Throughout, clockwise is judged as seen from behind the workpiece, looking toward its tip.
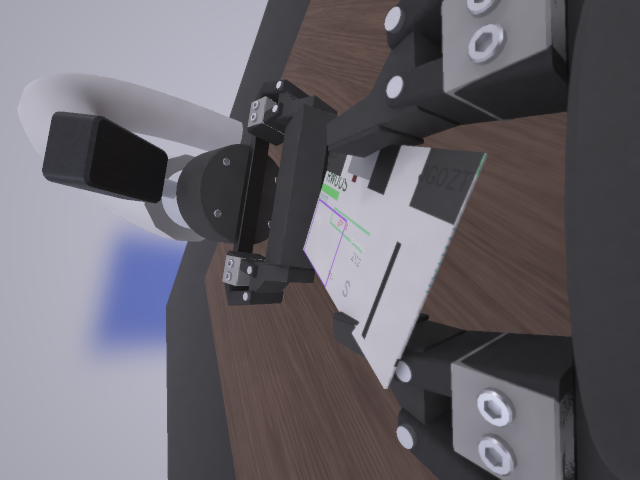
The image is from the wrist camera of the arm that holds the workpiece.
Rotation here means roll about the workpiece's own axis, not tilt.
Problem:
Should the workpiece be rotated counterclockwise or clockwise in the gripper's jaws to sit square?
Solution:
Counterclockwise
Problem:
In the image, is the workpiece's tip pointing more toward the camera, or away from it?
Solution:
Away
